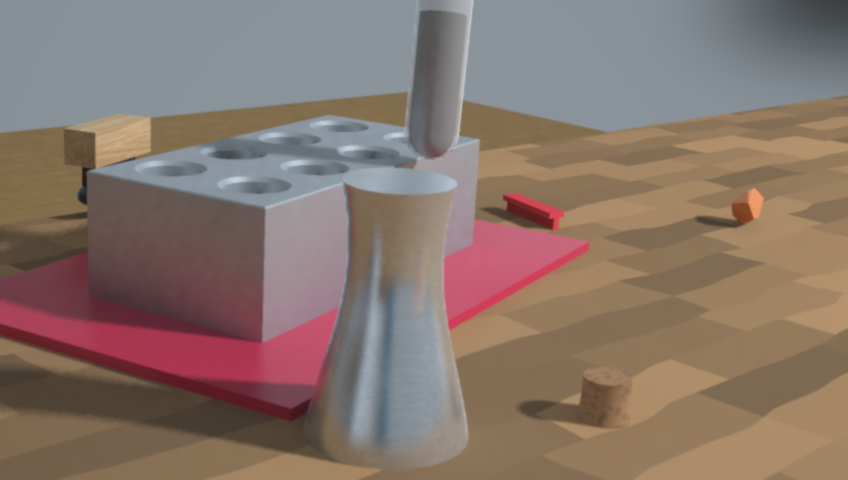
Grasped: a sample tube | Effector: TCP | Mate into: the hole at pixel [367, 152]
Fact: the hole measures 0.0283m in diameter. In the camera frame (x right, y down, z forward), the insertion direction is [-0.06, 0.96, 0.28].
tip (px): (429, 158)
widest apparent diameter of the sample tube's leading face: 11 px
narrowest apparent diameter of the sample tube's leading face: 3 px
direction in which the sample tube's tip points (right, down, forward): [-0.09, 0.94, 0.32]
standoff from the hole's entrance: 2.7 mm
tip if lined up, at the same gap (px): (367, 146)
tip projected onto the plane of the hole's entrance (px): (428, 164)
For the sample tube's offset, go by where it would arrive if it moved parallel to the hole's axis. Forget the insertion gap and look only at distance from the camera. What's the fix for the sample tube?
Move it away from the camera.
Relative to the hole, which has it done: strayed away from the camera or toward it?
toward
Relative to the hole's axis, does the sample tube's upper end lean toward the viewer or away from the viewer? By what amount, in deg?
toward, 2°
